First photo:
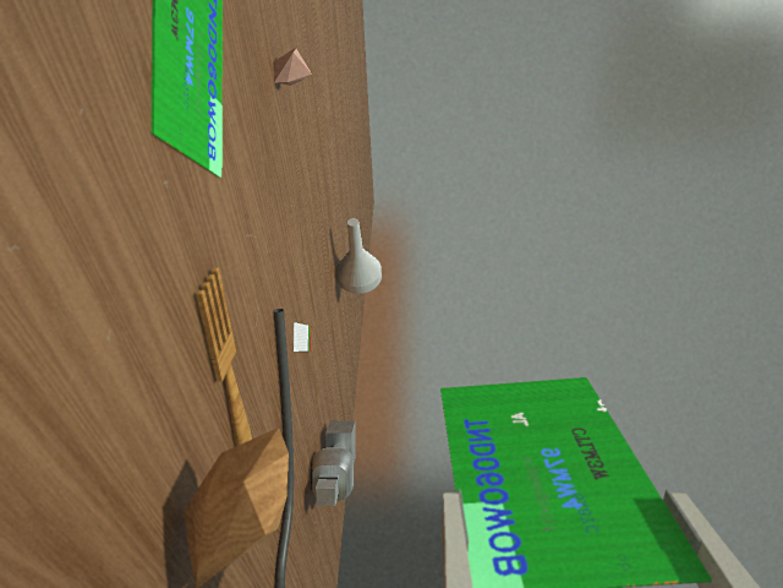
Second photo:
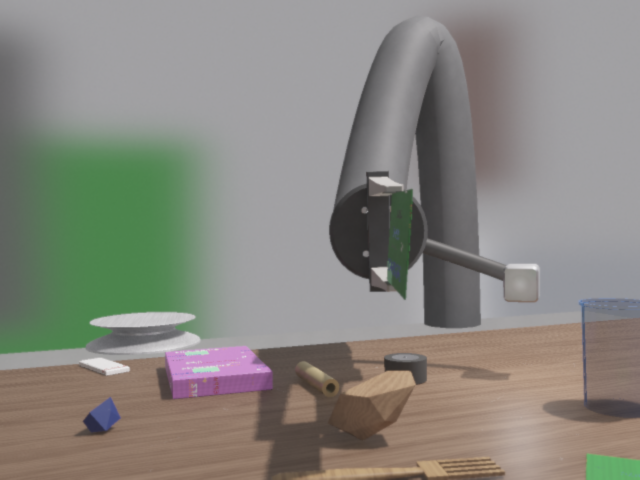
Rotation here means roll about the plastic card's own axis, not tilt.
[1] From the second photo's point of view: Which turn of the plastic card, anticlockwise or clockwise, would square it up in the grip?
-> Anticlockwise
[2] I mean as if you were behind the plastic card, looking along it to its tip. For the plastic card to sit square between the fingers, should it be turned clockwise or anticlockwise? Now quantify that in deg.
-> Clockwise, 5°
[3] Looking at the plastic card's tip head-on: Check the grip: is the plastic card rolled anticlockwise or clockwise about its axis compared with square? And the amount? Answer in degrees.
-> Clockwise, 5°
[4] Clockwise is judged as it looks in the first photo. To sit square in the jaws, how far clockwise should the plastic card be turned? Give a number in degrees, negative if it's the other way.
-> 5
